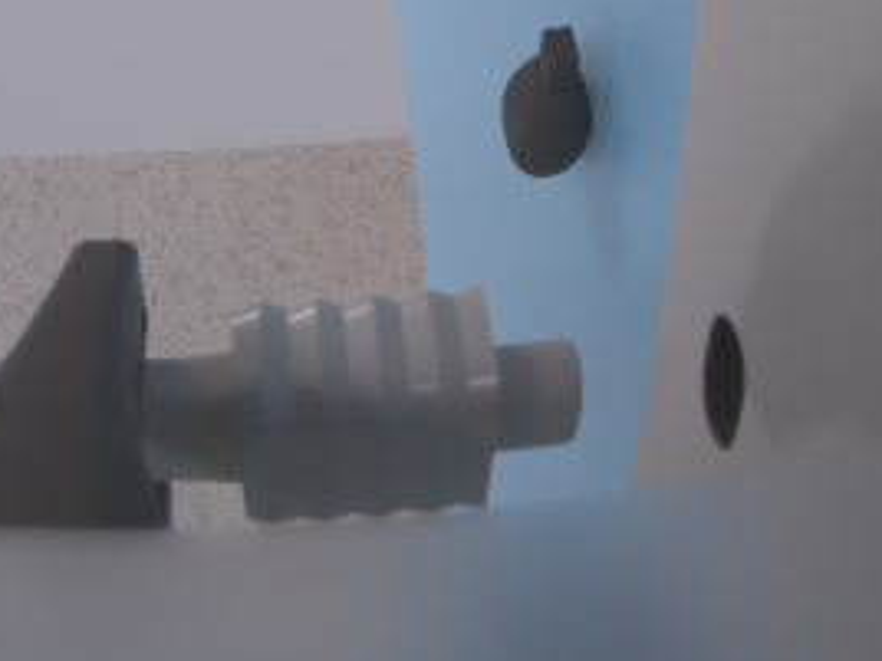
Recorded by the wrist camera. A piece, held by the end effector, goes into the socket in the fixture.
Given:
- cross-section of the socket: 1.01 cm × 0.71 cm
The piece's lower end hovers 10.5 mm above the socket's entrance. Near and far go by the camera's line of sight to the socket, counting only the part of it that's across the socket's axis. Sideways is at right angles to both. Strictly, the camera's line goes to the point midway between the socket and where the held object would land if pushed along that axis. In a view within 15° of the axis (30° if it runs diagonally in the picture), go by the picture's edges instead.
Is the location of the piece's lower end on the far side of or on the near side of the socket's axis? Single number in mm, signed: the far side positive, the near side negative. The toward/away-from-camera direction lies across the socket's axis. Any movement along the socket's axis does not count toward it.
1
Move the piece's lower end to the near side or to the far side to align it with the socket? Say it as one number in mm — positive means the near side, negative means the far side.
1
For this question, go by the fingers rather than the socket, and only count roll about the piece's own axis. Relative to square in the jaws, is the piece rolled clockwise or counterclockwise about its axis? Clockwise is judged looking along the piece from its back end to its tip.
clockwise
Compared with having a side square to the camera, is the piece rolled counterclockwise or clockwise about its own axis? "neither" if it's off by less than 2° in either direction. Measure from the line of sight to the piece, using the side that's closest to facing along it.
counterclockwise
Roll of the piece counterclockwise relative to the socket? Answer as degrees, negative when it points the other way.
-10
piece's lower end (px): (571, 390)
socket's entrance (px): (722, 382)
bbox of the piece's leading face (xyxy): [560, 339, 582, 440]
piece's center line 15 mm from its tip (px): (351, 412)
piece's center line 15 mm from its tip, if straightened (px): (351, 414)
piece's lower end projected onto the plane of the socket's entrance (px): (716, 368)
